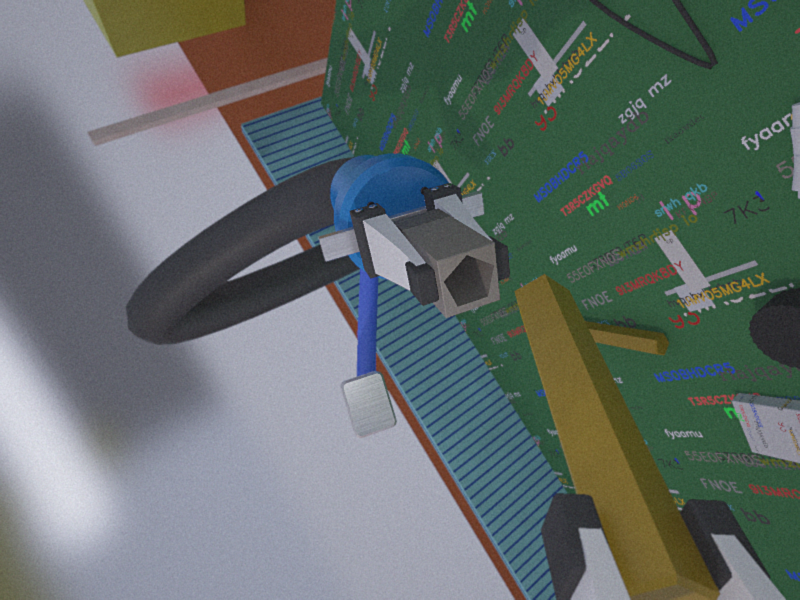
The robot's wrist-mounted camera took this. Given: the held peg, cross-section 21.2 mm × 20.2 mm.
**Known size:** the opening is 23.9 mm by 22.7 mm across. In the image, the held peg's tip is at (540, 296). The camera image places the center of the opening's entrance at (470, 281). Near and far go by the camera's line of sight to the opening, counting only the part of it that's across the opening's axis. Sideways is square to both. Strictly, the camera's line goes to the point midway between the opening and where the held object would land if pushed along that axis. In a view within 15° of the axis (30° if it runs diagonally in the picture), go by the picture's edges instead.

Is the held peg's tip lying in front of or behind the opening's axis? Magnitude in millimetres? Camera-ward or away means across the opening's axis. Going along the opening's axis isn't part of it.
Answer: 15 mm behind

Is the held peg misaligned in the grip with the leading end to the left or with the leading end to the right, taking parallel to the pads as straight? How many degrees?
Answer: 0°

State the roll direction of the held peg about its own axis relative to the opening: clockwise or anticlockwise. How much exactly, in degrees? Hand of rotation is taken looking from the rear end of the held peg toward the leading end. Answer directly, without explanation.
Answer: 8° clockwise

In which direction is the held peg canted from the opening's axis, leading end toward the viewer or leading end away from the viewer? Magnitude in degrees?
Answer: 9° away

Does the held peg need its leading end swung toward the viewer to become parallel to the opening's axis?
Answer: Yes

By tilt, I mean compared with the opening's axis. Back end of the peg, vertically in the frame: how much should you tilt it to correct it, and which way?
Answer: 20°, up

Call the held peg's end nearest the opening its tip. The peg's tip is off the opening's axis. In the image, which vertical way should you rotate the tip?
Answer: Down
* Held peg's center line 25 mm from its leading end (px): (555, 336)
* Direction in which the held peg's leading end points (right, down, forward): [0.04, -0.57, 0.82]
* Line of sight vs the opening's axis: 34°
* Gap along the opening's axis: 23 mm
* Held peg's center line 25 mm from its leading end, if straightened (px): (580, 324)
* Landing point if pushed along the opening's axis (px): (510, 275)
